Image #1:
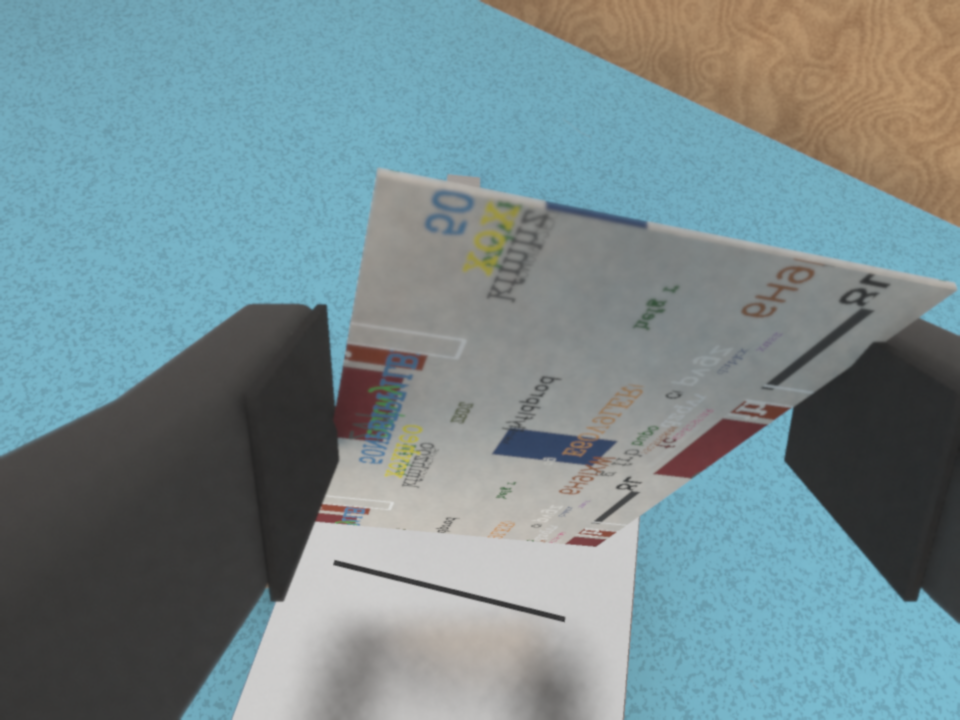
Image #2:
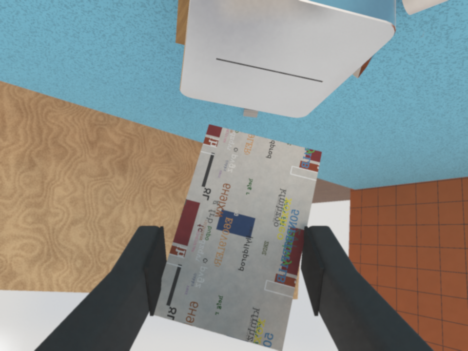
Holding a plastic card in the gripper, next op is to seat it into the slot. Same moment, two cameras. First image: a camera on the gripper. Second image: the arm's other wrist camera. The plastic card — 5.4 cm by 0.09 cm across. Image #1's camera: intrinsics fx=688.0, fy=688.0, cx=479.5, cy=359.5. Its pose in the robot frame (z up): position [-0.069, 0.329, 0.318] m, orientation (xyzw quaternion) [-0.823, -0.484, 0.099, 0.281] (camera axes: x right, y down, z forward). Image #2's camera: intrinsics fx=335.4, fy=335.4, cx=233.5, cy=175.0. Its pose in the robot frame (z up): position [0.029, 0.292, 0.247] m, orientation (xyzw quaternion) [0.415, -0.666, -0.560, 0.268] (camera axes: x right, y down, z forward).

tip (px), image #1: [461, 532]
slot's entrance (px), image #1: [448, 590]
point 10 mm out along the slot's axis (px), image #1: [452, 577]
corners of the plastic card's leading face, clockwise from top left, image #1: [323, 518], [588, 542], [589, 546], [323, 522]
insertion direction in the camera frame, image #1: [-0.11, 0.56, 0.82]
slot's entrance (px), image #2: [271, 70]
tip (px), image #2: [264, 138]
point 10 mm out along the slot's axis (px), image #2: [269, 89]
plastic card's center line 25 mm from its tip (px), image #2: [252, 188]
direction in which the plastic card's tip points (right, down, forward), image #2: [0.25, -0.93, 0.27]
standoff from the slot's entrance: 34.4 mm
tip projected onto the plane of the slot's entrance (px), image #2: [270, 71]
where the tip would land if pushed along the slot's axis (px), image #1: [448, 585]
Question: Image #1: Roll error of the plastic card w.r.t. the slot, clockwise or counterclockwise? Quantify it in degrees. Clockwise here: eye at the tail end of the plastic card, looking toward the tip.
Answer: 12 degrees counterclockwise
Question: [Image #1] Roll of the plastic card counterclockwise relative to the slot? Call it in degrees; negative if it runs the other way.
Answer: +12
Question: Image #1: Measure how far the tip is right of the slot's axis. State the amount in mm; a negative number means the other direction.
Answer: -0.3
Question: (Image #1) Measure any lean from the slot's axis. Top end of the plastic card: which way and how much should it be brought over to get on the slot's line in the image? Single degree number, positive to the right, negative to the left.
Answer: -9°
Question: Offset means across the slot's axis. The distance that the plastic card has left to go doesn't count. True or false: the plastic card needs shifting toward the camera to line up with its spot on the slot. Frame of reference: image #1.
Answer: True
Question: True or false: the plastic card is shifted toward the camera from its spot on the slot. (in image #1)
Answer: False
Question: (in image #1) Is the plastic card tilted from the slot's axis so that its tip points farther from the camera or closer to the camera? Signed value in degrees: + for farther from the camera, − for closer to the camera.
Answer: +1
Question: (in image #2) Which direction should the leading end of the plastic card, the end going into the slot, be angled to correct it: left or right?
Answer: left
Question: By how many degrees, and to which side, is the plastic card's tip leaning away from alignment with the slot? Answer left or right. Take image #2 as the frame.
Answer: 8 degrees, right
